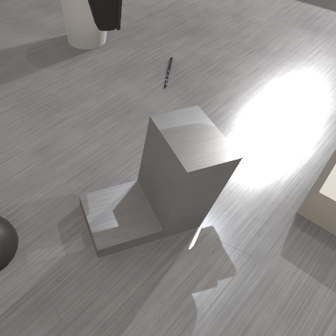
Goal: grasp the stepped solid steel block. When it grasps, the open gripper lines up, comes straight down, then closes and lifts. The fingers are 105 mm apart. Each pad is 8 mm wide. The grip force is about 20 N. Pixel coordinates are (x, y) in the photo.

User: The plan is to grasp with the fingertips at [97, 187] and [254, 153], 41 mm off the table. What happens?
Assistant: It's held firmly, and lifts cleanly.
